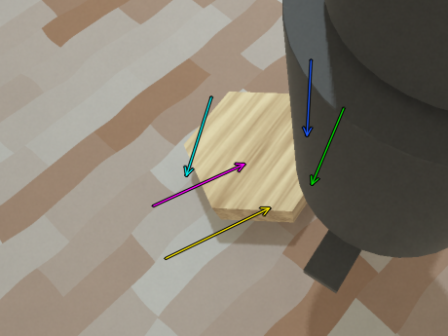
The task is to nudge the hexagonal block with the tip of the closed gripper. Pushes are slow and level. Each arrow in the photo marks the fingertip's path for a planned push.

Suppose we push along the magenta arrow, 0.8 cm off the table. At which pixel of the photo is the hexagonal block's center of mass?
(260, 155)

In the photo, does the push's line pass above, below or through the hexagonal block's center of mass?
Through it

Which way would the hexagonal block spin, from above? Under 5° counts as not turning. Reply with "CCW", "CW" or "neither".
neither
